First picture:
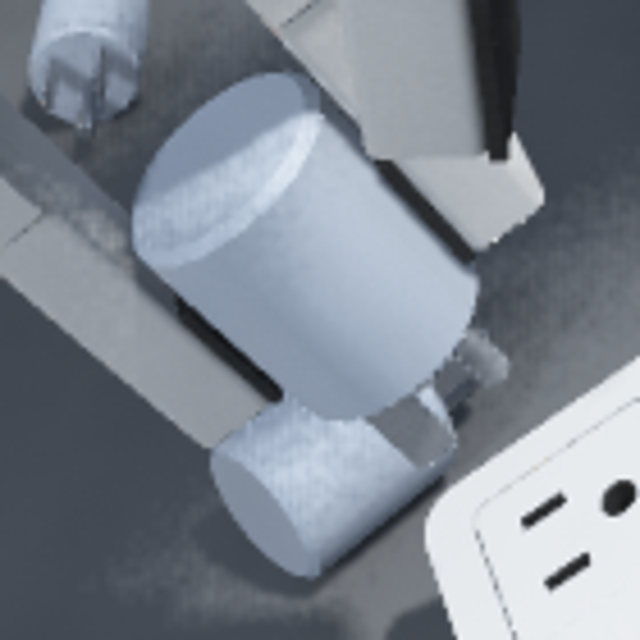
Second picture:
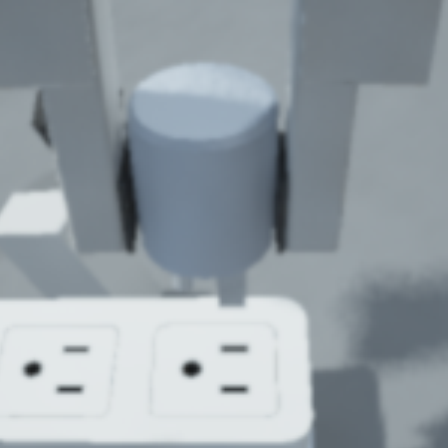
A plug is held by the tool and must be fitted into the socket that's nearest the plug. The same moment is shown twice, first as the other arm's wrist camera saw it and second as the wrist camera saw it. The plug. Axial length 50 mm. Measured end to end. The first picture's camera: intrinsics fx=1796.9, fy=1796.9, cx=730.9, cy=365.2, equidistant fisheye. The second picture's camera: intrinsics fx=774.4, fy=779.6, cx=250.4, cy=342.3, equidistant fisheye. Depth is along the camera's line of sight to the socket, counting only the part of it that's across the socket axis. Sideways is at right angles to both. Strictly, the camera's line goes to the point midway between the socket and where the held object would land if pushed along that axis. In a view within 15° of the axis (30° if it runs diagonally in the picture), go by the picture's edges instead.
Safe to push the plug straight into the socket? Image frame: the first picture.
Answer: Yes. It's lined up and straight, so slide it straight in.
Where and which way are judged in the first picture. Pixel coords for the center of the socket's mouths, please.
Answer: [584, 521]
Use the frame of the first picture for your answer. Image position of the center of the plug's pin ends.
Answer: [460, 400]
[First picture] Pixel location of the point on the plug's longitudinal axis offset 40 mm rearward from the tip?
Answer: [268, 211]
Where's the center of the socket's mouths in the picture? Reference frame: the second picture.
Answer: [214, 368]
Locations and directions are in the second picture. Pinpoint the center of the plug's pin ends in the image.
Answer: [209, 285]
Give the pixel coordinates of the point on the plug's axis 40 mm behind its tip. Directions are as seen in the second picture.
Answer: [203, 141]
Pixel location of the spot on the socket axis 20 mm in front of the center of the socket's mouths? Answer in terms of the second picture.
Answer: [211, 318]
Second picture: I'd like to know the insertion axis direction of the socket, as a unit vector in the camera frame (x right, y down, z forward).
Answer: [0.00, 0.62, 0.78]
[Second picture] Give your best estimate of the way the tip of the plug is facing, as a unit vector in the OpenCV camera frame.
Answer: [-0.01, 0.62, 0.79]
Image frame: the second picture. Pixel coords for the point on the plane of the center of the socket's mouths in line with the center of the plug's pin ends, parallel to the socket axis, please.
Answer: [214, 368]
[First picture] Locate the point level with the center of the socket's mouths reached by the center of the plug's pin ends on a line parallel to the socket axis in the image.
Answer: [584, 521]
